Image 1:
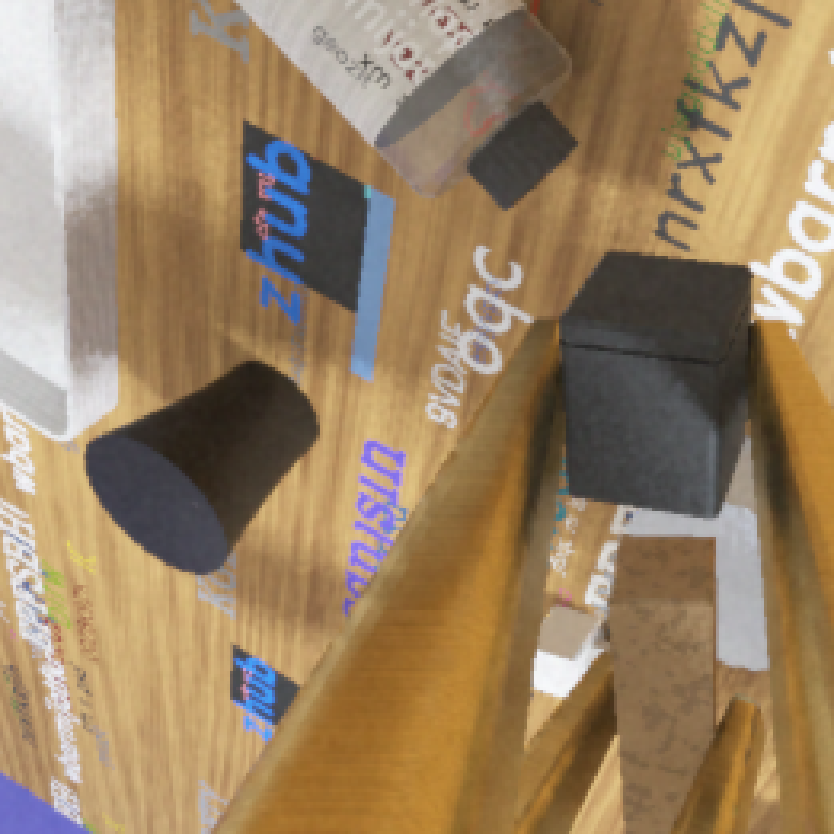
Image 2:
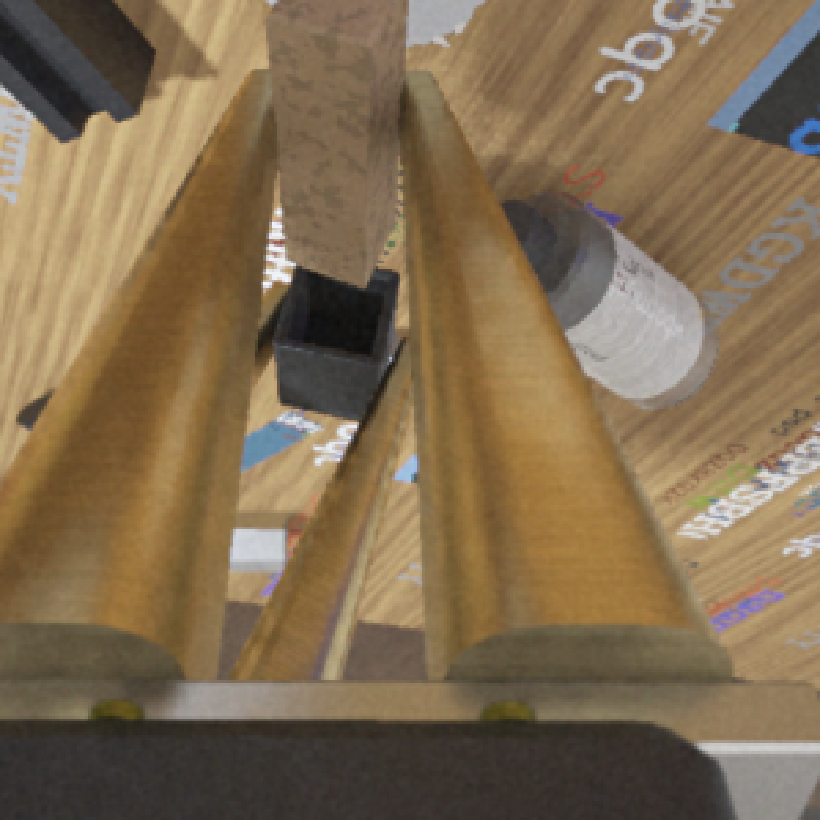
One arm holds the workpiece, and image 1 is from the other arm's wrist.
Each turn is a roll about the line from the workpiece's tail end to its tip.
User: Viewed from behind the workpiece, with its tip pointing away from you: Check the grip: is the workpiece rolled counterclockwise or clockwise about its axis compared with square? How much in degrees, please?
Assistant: Clockwise, 22°
